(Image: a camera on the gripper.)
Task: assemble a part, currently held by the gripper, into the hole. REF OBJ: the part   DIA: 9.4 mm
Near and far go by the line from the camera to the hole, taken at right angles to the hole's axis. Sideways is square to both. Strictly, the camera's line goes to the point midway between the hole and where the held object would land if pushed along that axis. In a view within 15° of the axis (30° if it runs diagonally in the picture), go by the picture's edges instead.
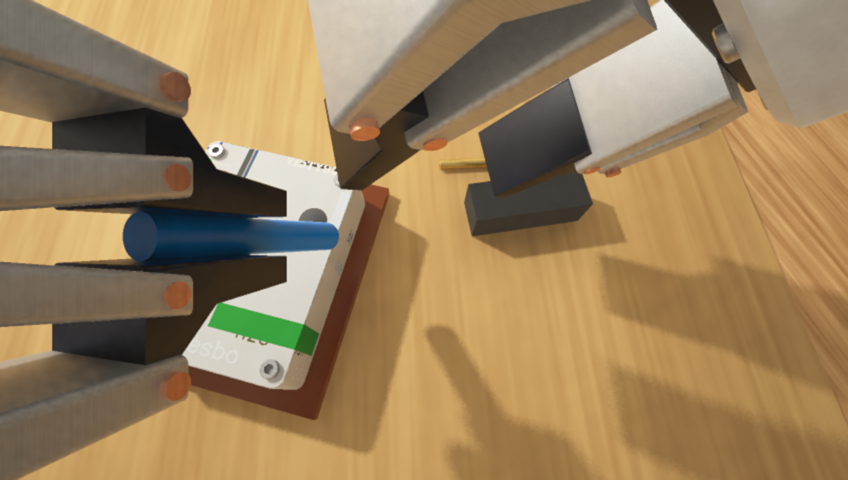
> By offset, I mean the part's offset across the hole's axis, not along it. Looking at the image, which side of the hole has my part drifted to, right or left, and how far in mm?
Right, 1.4 mm

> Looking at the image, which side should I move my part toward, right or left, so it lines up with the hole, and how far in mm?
Left, 1.4 mm

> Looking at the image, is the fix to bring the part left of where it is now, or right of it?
The fix is to bring it left.

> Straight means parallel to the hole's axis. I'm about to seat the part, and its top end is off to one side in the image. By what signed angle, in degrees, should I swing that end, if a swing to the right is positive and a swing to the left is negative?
29°

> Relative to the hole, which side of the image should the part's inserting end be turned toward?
Left

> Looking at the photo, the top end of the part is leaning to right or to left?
left

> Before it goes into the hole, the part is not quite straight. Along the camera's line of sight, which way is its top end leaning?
Toward the camera

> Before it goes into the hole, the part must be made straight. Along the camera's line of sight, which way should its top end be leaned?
Away from the camera

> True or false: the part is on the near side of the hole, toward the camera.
True
